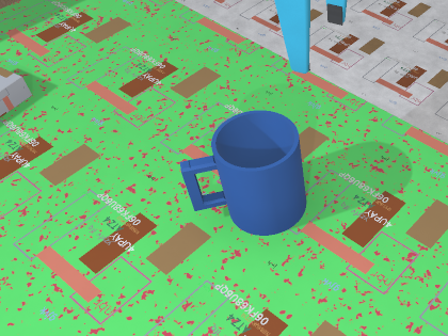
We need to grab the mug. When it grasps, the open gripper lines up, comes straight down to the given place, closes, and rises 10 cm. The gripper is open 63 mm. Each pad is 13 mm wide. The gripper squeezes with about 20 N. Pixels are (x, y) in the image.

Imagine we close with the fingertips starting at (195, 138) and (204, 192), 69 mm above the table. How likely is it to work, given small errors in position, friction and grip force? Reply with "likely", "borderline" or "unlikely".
borderline
